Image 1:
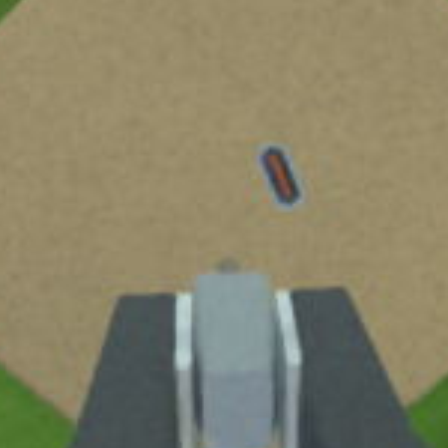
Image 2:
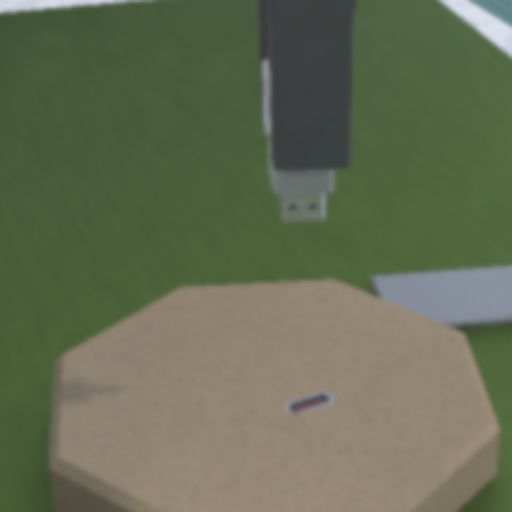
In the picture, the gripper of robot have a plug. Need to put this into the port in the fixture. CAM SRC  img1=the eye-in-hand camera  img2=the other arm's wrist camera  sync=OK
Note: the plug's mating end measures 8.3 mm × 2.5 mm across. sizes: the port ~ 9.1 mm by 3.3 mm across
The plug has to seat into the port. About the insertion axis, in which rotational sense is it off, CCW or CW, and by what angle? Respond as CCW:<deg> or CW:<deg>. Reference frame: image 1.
CW:21

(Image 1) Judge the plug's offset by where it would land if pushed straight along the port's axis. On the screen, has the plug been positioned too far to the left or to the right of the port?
It has been positioned too far to the left.

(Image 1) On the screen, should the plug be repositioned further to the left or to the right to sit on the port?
It should be repositioned further to the right.
